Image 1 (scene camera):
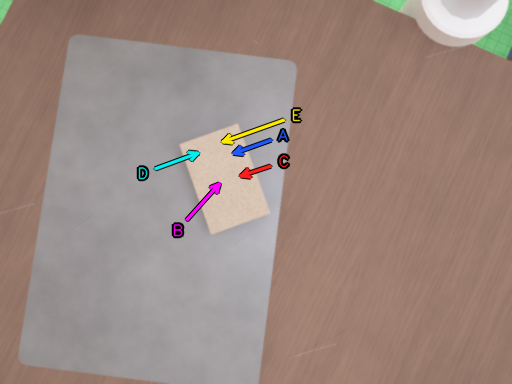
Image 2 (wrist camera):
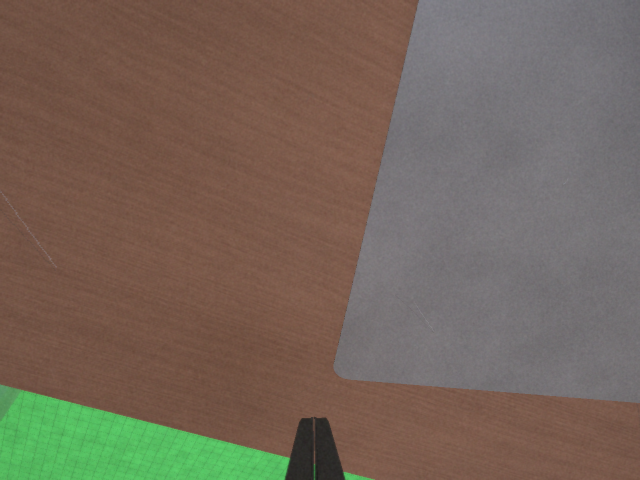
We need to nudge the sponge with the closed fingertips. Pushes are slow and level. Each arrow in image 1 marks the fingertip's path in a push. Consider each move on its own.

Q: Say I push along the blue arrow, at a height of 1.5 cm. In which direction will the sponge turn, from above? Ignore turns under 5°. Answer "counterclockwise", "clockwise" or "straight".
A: counterclockwise

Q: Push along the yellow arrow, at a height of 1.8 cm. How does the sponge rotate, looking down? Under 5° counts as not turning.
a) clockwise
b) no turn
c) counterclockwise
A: c
